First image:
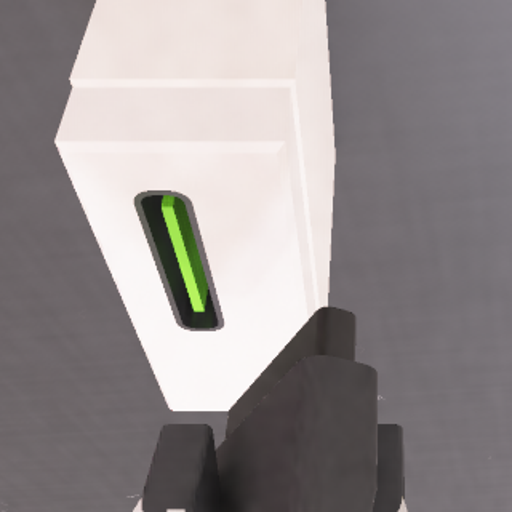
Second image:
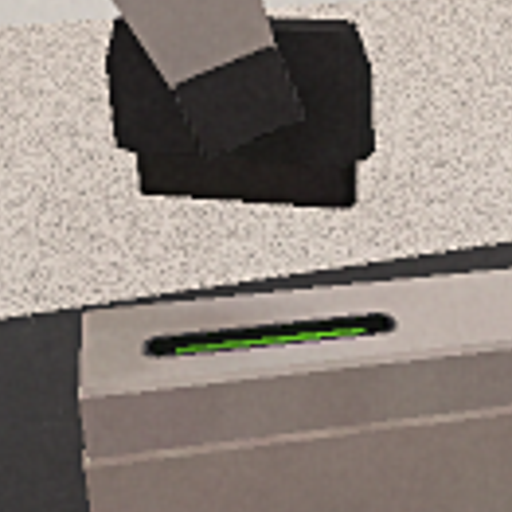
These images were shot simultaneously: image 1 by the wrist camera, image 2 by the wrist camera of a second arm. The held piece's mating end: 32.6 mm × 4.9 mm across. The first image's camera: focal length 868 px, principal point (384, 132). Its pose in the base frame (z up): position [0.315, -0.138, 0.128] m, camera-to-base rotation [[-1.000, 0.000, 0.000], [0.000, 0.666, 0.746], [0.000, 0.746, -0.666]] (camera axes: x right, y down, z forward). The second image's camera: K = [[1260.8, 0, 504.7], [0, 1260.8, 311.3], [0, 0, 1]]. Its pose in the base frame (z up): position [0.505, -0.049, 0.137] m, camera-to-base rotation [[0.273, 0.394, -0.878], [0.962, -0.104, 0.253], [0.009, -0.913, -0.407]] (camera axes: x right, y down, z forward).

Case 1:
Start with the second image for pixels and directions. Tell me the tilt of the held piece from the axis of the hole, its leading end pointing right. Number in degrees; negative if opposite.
0
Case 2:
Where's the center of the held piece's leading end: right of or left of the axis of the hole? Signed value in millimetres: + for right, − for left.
-2
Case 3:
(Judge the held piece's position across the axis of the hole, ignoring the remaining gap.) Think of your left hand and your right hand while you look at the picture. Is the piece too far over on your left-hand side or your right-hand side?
It's too far over on the left-hand side.
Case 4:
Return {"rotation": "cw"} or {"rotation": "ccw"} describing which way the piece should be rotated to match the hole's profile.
{"rotation": "ccw"}
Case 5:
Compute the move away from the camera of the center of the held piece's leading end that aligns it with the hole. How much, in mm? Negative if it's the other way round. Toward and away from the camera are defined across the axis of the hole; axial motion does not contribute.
-15
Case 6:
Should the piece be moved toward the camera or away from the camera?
toward the camera
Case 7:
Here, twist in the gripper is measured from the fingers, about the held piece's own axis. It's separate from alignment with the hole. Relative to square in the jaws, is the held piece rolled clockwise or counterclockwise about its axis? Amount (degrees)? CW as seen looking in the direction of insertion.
27° clockwise
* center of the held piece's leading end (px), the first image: (286, 367)
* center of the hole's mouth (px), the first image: (183, 268)
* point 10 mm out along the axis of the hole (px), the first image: (171, 333)
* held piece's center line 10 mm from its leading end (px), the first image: (280, 444)
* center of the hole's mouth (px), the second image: (272, 334)
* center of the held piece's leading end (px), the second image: (248, 197)
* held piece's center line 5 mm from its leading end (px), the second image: (245, 164)
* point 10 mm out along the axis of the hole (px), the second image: (267, 268)
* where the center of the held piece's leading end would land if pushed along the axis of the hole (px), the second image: (255, 293)
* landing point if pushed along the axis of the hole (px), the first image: (295, 265)
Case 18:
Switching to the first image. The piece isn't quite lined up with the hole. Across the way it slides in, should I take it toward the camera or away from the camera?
away
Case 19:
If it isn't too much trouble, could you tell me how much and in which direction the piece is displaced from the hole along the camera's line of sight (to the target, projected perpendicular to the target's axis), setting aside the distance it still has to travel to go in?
4 mm toward the camera
